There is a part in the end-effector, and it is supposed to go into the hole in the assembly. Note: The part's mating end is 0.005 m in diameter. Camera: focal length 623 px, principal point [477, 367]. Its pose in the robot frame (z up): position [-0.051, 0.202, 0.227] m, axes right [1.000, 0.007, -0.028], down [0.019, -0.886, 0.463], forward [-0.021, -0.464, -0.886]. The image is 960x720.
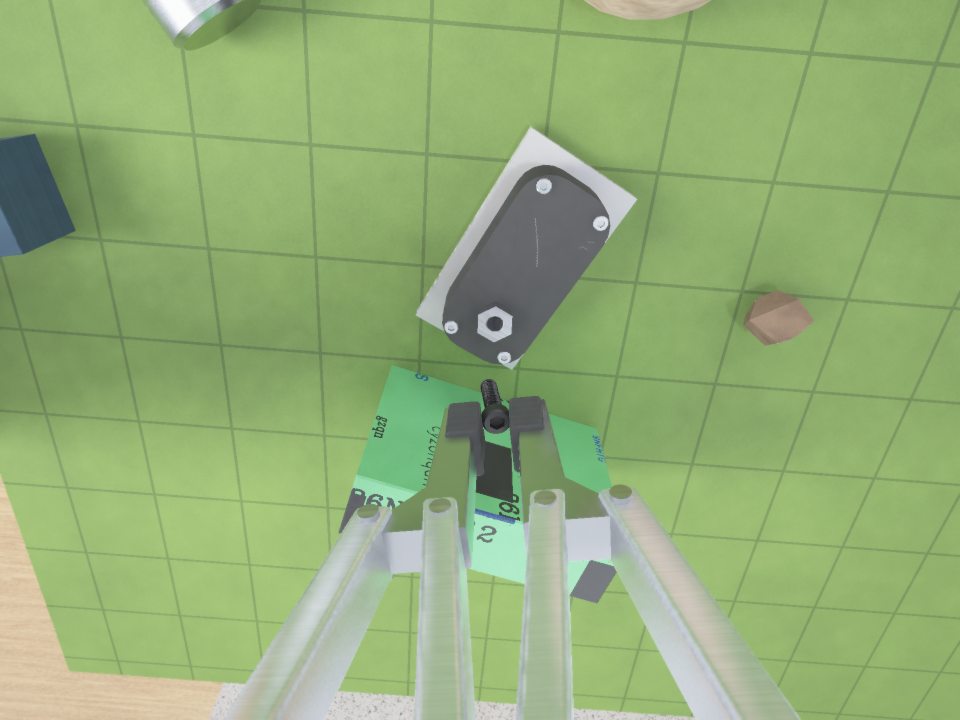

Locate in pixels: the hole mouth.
[494, 324]
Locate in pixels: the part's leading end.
[488, 385]
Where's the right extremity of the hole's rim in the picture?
[503, 324]
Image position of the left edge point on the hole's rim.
[486, 324]
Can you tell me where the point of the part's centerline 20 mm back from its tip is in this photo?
[497, 422]
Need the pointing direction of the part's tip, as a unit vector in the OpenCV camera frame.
[-0.10, -0.46, 0.88]
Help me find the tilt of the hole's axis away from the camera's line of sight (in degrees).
24 deg
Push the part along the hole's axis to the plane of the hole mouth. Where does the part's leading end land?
[489, 332]
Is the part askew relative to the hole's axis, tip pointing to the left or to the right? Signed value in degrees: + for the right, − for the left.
-7
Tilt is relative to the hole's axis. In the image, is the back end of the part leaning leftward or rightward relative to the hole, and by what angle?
Rightward, 7°
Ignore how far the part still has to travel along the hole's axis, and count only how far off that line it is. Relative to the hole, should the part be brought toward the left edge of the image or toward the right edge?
It should be brought toward the right edge.
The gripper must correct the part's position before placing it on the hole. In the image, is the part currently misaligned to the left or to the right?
To the left
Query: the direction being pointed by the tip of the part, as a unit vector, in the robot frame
[-0.13, 0.00, -0.99]
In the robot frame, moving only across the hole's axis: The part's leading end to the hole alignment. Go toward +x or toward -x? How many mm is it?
+x, 1.7 mm
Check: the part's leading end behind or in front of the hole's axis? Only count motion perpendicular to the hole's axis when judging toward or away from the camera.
behind
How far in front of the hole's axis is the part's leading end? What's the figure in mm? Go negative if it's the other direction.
-3.0
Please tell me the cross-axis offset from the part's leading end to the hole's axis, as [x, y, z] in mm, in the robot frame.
[1.7, 3.0, 0.0]
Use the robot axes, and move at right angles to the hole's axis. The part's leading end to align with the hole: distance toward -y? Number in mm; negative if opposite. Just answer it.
-3.0
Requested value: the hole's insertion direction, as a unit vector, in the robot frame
[0.00, 0.00, -1.00]
